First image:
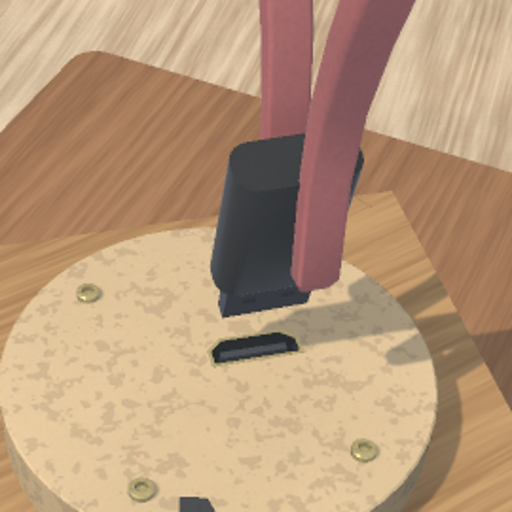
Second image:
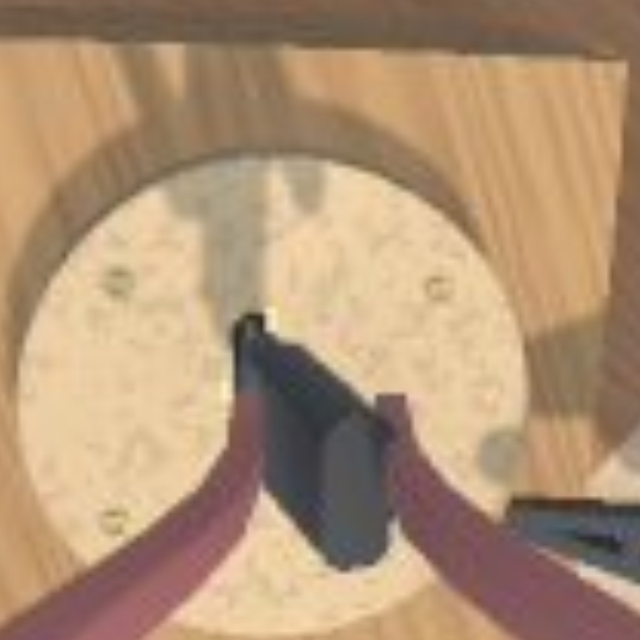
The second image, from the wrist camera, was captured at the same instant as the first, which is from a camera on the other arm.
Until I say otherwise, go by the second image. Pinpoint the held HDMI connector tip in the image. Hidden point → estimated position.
(254, 386)
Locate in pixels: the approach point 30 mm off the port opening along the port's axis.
(260, 443)
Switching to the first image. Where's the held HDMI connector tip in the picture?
(261, 299)
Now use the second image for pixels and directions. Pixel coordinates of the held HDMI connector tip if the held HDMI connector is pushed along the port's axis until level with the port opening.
(250, 360)
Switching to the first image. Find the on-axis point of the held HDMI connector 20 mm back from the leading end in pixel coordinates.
(279, 227)
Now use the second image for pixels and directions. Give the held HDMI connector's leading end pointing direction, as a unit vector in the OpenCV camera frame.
[-0.33, -0.20, 0.92]
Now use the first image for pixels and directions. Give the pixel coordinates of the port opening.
(253, 346)
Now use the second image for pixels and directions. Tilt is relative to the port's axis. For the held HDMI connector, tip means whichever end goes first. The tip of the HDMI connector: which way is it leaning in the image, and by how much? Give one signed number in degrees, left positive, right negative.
14.9°
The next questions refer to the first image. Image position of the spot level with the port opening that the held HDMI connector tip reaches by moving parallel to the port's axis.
(256, 347)
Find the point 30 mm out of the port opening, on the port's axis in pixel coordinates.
(266, 204)
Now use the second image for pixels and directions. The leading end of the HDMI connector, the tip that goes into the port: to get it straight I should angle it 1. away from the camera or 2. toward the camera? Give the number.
1
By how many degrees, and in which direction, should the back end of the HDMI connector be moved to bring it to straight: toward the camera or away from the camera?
2.9°, toward the camera
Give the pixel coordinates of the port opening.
(249, 362)
